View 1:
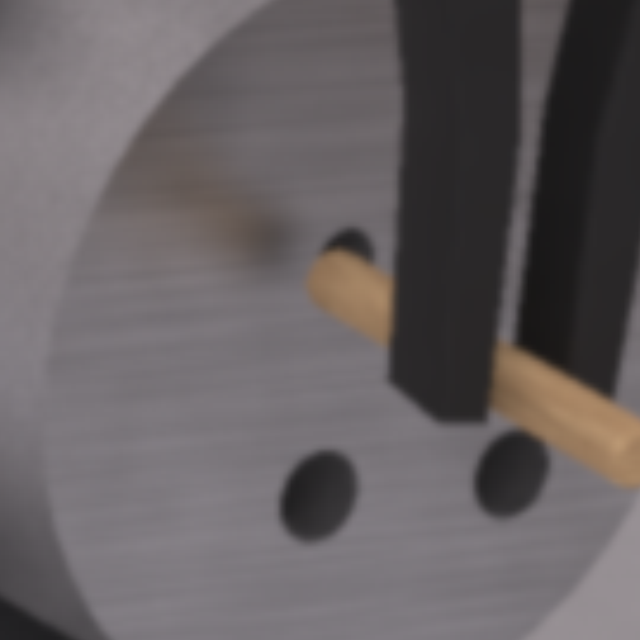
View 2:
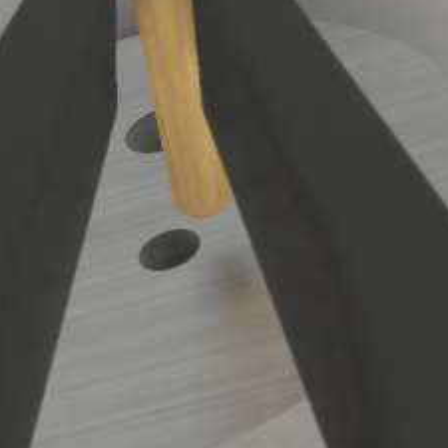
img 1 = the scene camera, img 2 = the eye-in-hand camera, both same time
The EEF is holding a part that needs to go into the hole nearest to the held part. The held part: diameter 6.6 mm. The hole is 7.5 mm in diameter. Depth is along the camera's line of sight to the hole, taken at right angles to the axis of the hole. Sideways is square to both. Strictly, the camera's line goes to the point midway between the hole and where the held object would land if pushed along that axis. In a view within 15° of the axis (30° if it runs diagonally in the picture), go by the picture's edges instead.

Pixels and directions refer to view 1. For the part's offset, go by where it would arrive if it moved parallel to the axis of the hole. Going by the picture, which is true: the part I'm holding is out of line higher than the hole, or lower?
lower
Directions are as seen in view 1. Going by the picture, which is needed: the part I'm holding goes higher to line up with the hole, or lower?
higher
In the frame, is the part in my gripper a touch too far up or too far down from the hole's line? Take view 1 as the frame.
down
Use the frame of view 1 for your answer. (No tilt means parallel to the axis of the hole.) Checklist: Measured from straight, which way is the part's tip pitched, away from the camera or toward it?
The tip is pitched 8° away from the camera.
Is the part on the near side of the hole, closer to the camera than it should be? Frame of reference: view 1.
Yes
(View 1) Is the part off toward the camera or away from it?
toward
